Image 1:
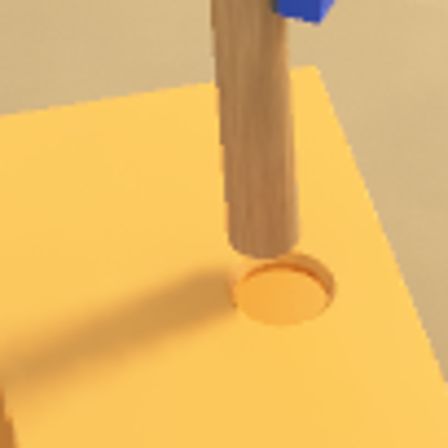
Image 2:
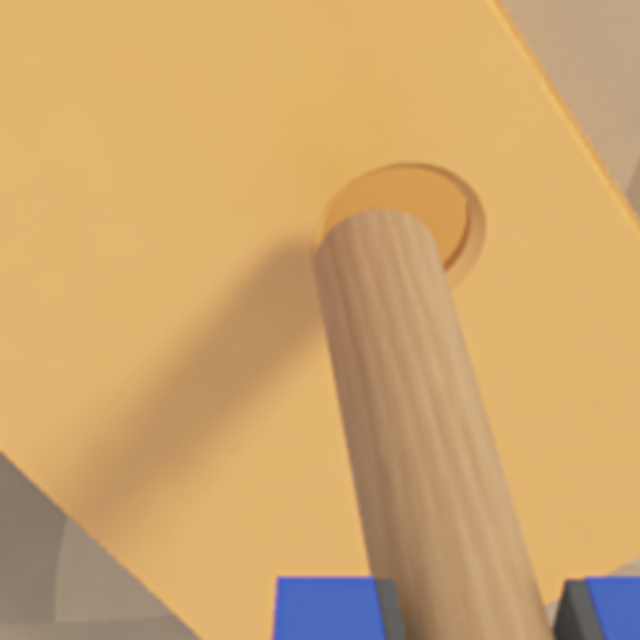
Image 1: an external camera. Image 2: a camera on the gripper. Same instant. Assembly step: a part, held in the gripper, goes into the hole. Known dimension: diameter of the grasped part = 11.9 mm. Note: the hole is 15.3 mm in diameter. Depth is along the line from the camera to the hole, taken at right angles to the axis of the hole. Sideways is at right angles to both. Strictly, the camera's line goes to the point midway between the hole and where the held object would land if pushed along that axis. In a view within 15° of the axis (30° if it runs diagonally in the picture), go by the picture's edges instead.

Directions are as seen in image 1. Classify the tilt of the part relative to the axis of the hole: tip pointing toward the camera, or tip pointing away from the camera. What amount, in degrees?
1.2° toward

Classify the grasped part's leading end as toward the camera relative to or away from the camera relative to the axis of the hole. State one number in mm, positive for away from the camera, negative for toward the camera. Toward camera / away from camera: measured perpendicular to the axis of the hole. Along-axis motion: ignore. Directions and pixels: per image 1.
4.0

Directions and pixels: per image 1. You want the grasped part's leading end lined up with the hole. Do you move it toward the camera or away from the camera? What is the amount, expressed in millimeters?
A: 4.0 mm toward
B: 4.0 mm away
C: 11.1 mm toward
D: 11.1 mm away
A

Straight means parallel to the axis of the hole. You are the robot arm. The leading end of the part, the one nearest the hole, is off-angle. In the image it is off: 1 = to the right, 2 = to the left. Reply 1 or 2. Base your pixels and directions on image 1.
1
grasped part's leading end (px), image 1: (264, 242)
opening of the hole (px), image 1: (281, 288)
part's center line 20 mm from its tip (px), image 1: (258, 146)
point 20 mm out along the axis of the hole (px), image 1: (280, 194)
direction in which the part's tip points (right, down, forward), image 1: [0.07, 0.84, 0.53]
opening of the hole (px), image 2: (398, 240)
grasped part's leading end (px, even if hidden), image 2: (373, 253)
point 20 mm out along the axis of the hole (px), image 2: (440, 356)
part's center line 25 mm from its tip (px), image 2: (411, 412)
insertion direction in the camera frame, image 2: [-0.05, -0.64, 0.77]
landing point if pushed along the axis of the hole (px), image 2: (361, 219)
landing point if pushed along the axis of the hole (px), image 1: (264, 271)
